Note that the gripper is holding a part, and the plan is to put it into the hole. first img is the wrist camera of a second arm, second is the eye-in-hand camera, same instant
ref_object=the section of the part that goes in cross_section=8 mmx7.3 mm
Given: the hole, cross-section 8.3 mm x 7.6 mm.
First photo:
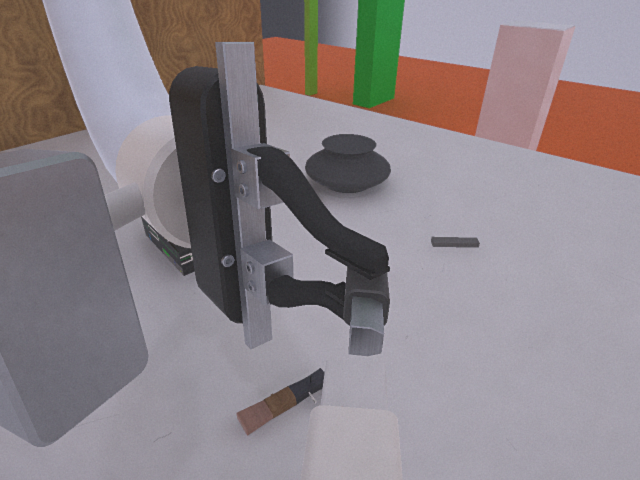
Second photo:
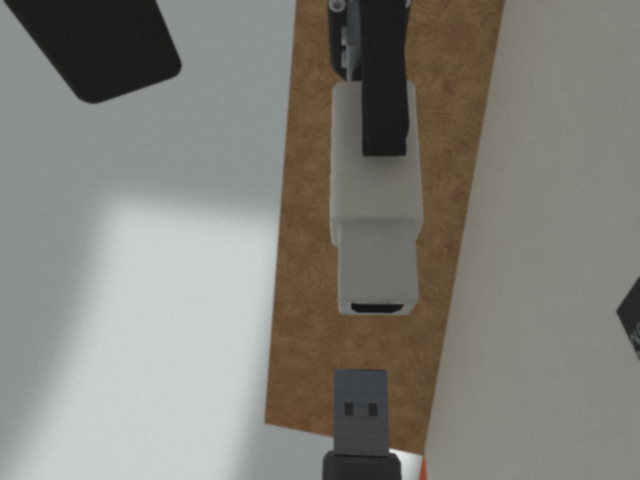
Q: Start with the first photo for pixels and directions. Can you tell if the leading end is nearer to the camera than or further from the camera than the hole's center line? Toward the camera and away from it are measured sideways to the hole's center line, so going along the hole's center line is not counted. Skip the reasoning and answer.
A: Nearer
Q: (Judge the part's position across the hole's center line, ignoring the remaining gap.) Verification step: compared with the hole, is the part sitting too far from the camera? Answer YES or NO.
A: NO
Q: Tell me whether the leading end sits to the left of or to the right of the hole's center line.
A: Right
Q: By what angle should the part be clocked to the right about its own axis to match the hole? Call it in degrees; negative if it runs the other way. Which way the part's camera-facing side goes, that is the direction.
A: -2.4
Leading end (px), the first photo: (366, 342)
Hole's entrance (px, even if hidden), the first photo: (354, 383)
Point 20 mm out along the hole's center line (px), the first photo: (356, 322)
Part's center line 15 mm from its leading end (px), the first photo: (366, 303)
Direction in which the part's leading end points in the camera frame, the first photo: [-0.10, 0.43, -0.90]
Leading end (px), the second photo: (360, 370)
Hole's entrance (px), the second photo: (376, 308)
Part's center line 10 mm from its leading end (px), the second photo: (361, 439)
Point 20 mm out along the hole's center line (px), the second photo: (378, 443)
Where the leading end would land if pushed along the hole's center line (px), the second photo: (360, 310)
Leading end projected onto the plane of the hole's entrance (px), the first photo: (366, 374)
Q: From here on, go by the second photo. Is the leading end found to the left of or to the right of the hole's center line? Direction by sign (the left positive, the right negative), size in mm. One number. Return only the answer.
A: +2.6
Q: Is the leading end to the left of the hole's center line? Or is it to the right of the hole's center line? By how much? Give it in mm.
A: Left, 2.6 mm
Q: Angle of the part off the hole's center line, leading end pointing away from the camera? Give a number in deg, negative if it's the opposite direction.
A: +0.1
